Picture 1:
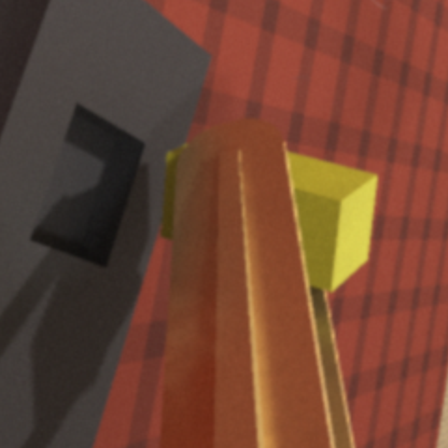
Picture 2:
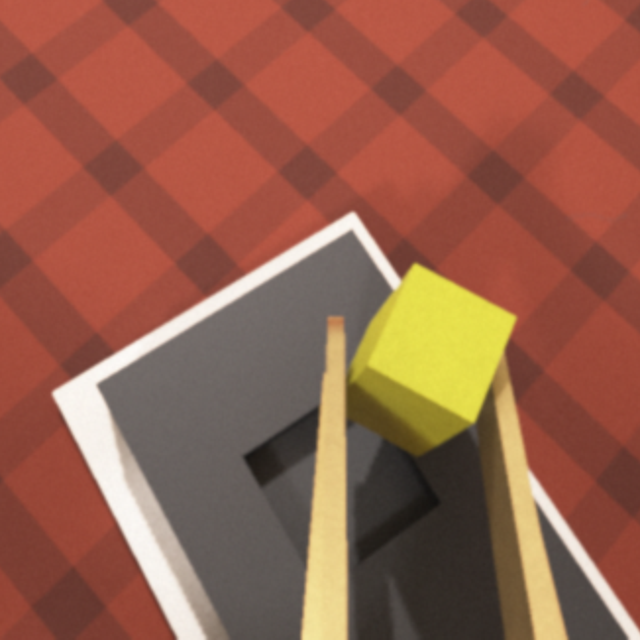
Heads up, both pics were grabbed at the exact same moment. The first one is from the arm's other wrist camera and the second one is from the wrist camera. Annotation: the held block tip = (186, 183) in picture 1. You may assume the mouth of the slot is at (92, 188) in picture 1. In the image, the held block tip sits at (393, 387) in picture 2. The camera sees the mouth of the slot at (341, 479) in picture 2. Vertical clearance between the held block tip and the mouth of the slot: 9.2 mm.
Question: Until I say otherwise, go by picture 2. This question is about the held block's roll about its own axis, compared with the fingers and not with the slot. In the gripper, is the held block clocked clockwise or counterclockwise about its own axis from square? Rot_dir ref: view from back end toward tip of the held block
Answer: clockwise

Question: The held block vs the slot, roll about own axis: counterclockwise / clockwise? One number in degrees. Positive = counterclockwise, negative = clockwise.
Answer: 31

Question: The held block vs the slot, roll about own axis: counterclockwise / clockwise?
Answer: counterclockwise

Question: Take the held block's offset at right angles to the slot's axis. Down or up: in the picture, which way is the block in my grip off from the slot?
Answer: up

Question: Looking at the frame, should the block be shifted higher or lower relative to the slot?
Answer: Lower

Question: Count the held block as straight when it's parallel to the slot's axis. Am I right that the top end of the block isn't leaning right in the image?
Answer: No

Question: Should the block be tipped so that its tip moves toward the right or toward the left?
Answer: Its tip should move toward the right.

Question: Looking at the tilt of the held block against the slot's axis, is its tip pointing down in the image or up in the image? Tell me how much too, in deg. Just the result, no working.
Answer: 1 degree up

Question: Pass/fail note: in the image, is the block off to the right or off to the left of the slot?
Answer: Off to the right

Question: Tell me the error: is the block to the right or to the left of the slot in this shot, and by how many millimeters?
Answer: To the right, 6.9 millimeters
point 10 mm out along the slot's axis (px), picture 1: (144, 200)
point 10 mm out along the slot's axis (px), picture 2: (347, 470)
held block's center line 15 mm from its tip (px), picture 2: (416, 366)
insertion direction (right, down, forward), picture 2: [-0.08, 0.49, 0.87]
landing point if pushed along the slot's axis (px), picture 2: (386, 399)
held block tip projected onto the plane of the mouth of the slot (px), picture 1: (141, 173)
